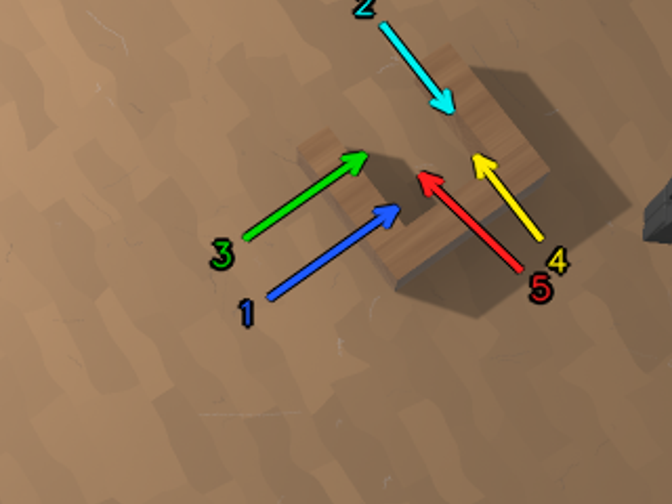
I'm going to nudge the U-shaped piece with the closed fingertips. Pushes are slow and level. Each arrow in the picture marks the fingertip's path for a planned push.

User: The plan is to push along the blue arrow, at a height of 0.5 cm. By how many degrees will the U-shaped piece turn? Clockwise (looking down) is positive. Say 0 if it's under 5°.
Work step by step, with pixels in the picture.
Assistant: The push goes from [270, 297] to [395, 208].
In the picture, it goes mostly right.
The center of mass is at [430, 179]. Projected to the push's height, it's at [429, 184].
The push's line passes through the center of mass.
Pushing right, through the center of mass, slides it with almost no turn.
Answer: 0
